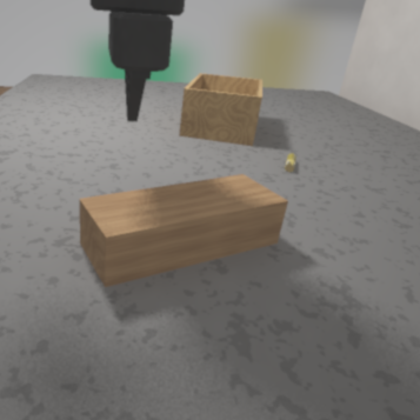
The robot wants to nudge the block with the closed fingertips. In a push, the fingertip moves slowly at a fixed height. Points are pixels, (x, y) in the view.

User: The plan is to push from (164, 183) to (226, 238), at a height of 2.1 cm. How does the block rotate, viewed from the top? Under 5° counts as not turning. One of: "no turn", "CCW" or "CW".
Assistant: CW
